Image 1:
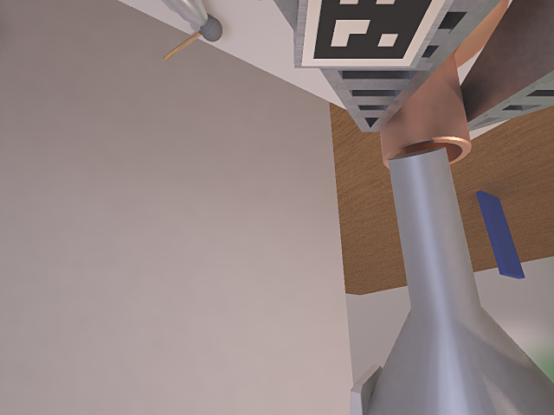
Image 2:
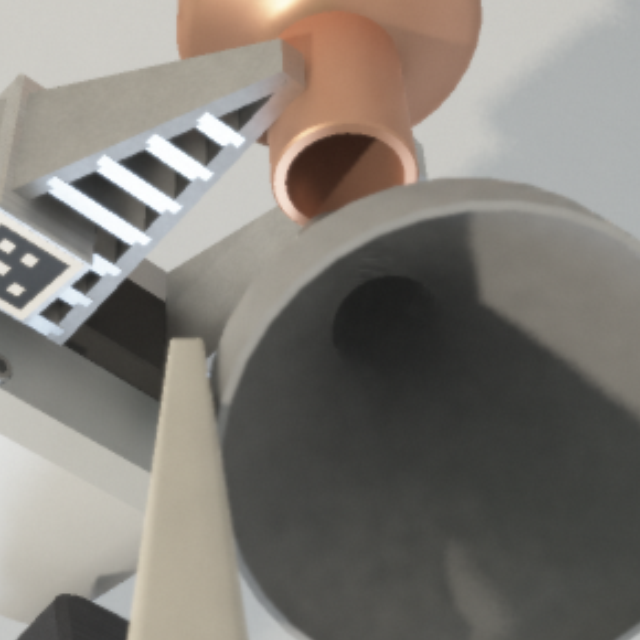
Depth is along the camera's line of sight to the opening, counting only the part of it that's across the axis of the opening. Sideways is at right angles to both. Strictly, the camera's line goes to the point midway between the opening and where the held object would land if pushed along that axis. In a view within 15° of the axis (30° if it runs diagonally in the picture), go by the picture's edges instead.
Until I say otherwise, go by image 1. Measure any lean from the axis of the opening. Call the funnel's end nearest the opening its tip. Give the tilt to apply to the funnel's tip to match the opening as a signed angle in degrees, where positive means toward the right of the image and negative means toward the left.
+2.4°

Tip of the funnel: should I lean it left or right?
Right.

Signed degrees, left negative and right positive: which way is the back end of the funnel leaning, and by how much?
+2.4°

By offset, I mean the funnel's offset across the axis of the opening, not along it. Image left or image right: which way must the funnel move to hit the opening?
Image right

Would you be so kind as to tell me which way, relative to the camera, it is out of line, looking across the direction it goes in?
Toward the camera

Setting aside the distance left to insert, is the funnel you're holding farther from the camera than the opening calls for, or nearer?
Nearer

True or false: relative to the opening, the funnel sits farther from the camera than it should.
False

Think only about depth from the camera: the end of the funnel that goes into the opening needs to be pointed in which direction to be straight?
Away from the camera

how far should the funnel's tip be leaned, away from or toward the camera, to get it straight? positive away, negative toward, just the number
+27.3°

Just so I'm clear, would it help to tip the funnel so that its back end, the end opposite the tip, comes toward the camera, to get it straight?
Yes
